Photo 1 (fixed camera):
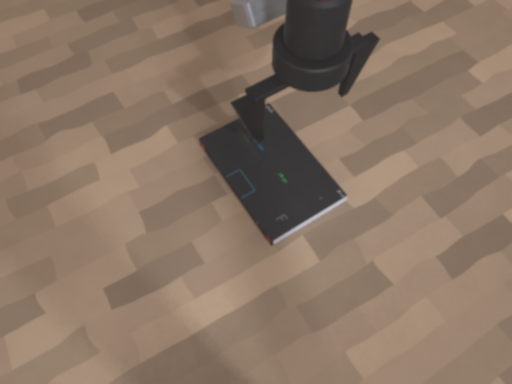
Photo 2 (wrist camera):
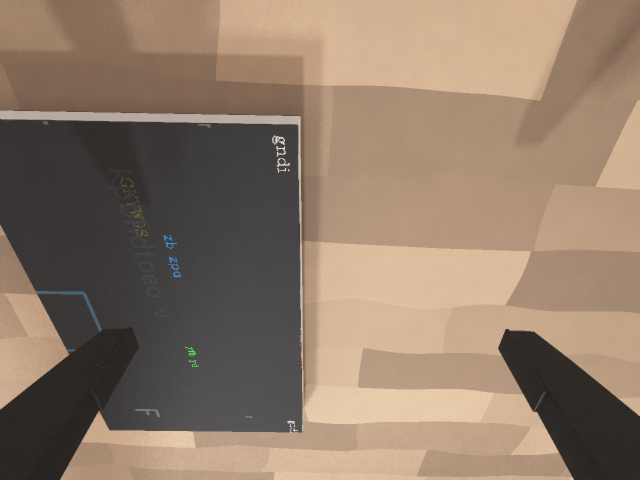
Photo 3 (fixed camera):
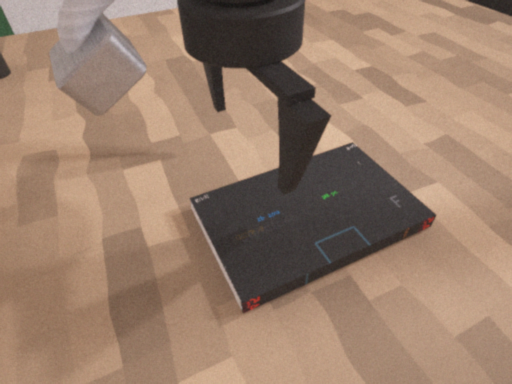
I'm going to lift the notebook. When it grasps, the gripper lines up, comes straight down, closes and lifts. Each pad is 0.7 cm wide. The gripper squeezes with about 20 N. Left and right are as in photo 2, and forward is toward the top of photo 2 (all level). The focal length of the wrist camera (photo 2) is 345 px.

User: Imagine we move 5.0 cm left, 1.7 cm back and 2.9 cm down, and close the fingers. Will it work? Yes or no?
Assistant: Yes

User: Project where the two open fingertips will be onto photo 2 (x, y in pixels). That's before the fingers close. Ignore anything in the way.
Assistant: (46, 310) and (314, 311)

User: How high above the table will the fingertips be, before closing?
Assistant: 0.8 cm
